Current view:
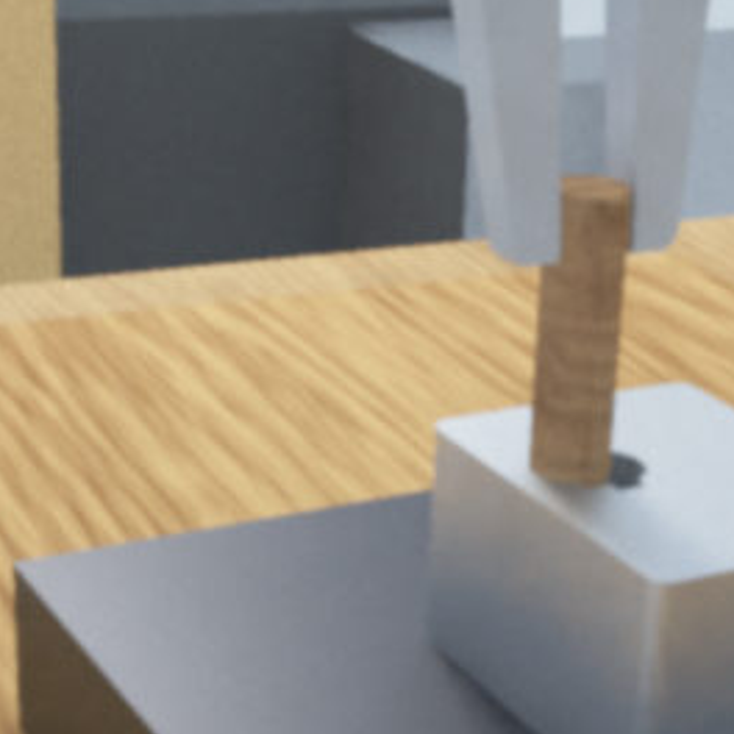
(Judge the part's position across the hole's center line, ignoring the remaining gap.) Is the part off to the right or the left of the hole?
It's off to the left.
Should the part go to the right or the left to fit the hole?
It should go to the right.
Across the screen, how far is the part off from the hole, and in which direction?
4.4 mm to the left
